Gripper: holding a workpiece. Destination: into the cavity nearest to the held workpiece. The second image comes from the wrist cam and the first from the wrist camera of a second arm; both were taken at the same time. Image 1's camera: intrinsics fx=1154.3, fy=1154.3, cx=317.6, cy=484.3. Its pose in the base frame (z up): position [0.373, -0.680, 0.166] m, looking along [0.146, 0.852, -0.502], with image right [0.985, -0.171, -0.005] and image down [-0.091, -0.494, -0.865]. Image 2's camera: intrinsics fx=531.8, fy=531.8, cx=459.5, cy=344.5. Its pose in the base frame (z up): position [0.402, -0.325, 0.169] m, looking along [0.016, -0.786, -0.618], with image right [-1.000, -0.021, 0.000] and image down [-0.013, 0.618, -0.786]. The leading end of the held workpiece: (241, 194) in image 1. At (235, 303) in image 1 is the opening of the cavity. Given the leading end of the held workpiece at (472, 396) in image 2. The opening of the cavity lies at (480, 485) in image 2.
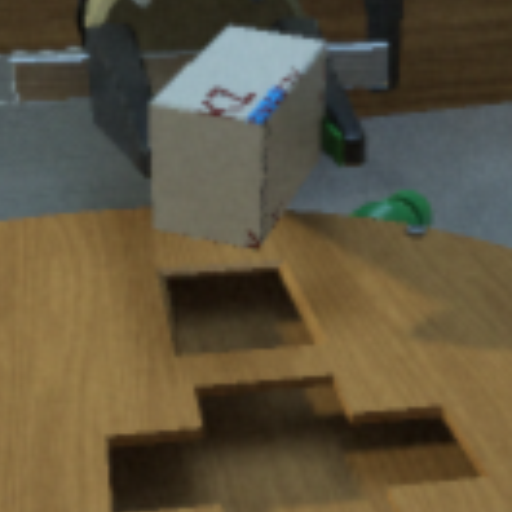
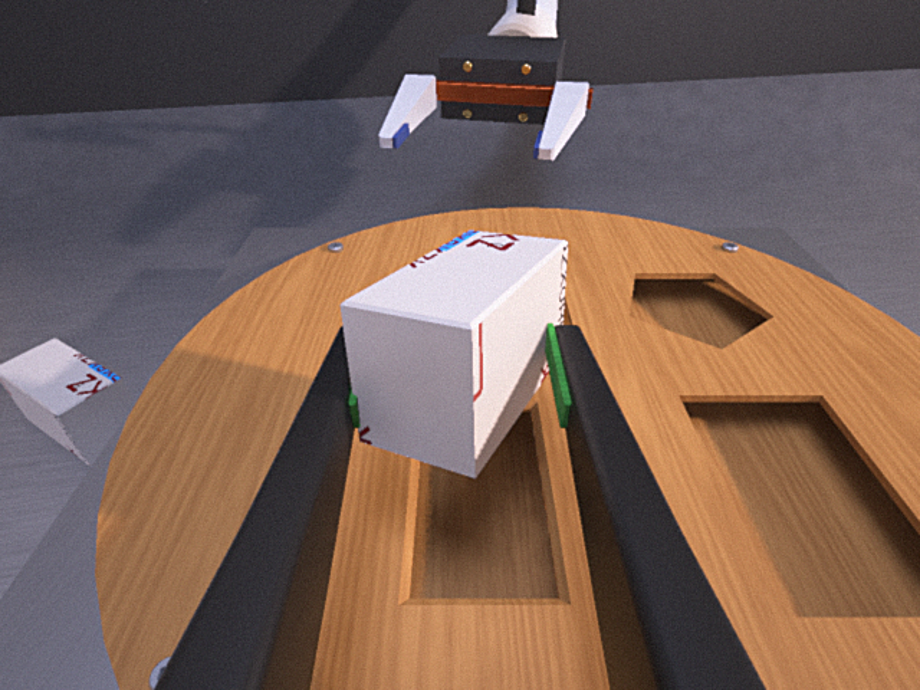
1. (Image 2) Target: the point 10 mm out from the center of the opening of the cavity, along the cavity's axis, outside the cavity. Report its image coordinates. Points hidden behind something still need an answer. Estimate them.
(481, 458)
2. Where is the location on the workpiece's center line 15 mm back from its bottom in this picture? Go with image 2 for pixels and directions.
(471, 334)
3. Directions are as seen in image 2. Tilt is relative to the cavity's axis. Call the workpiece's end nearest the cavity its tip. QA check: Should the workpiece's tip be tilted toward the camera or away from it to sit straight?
The tip should be tilted 11° away from the camera.
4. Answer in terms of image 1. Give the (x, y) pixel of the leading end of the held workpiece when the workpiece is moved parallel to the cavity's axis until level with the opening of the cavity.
(245, 305)
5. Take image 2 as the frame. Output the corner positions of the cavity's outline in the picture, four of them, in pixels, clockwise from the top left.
(423, 405), (531, 405), (559, 595), (408, 595)
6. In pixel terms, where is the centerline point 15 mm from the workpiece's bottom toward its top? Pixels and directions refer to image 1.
(242, 133)
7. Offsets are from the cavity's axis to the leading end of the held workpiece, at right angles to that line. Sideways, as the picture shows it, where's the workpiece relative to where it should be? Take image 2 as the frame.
Too far left
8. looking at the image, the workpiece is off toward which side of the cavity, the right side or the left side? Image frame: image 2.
the left side
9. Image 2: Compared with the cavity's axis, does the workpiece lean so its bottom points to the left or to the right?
right
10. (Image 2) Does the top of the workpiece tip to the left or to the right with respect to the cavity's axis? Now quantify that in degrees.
2° left
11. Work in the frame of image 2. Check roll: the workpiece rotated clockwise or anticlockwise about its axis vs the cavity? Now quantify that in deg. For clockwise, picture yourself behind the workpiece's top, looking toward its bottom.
27° clockwise
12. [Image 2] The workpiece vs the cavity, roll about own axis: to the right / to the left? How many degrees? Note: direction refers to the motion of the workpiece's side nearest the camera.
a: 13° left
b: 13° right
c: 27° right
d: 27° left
d
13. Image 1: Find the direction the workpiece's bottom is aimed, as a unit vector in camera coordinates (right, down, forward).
[-0.06, 0.76, 0.65]
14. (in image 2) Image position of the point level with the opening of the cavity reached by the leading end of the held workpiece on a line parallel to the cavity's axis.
(470, 476)
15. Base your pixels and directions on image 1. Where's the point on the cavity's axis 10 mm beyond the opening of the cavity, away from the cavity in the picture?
(233, 264)
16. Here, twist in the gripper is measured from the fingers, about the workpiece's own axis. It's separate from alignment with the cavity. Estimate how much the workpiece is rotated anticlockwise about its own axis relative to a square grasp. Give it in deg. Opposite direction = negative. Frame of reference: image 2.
-27
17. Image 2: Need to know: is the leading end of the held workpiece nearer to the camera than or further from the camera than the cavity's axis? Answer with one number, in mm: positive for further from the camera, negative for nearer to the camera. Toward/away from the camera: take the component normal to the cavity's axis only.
2.4
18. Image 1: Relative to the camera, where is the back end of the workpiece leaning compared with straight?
Toward the camera
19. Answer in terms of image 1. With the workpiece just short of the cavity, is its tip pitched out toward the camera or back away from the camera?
Back away from the camera
